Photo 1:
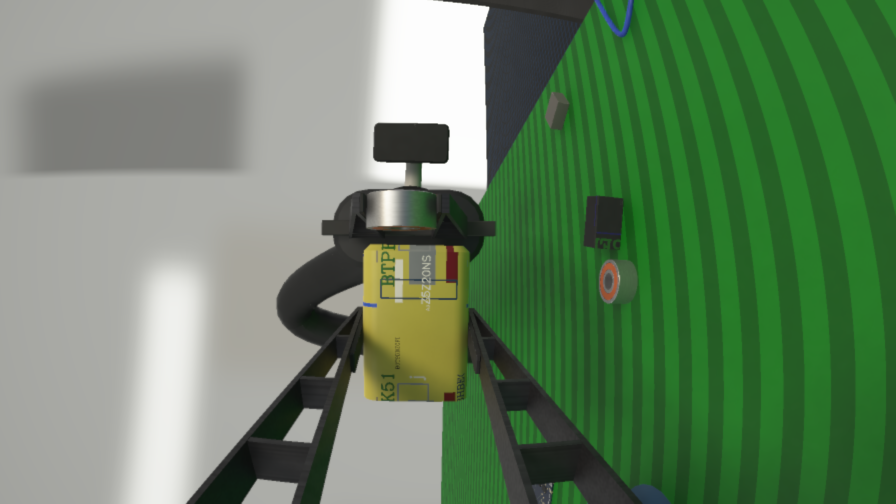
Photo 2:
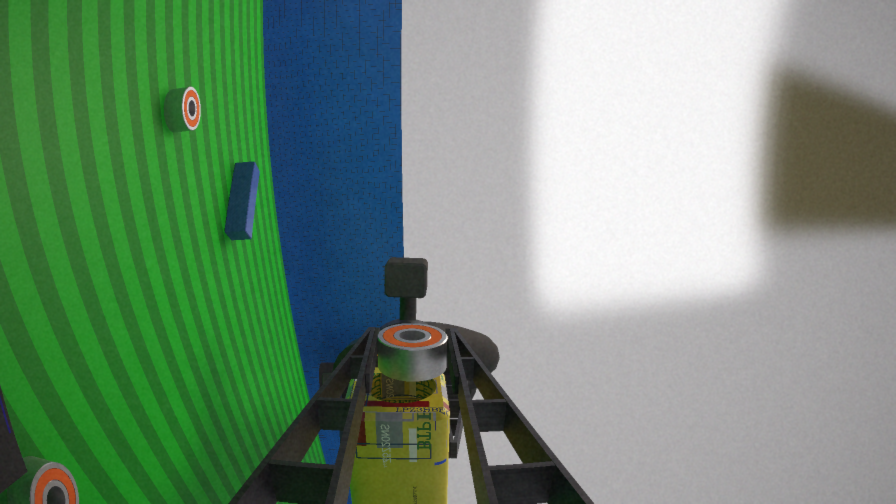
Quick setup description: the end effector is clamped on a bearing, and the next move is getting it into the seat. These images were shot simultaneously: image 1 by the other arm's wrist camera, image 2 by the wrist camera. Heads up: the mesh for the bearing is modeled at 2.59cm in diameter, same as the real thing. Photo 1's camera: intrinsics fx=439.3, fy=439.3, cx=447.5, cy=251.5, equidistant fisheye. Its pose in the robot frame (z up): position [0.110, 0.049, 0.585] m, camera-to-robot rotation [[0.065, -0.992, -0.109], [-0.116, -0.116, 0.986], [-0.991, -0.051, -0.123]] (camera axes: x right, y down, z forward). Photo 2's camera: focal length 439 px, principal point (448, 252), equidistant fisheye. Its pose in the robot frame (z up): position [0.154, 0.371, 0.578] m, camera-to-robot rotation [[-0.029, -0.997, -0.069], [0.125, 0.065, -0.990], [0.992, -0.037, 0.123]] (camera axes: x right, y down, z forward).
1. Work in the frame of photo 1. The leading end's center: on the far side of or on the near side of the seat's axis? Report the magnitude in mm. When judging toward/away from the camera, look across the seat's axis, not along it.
4.1 mm to the near side
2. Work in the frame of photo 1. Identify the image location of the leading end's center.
(401, 228)
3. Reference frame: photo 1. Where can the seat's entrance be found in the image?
(412, 246)
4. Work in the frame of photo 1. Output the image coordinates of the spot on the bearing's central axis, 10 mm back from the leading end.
(401, 201)
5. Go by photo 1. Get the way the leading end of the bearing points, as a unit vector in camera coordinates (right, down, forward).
[0.00, 1.00, -0.02]
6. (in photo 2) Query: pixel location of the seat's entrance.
(401, 385)
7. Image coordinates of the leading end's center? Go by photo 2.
(412, 365)
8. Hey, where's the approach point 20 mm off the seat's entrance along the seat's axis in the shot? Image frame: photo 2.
(400, 336)
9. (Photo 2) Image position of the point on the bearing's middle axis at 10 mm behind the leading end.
(412, 341)
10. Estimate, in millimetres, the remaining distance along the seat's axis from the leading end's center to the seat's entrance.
6.4 mm
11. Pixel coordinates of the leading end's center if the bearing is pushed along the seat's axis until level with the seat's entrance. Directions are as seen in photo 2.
(412, 380)
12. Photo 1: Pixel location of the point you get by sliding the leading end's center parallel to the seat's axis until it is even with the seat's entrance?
(401, 245)
